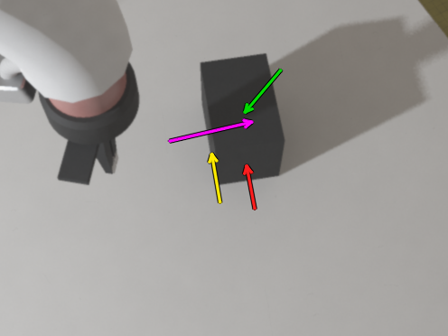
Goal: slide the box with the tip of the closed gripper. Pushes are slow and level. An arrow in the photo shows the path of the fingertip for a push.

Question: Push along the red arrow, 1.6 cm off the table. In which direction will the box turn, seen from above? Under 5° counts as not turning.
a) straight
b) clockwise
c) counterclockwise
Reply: a

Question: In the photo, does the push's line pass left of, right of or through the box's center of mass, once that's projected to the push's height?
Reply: Through it

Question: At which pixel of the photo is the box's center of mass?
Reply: [240, 120]

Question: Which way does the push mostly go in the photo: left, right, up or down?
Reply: up
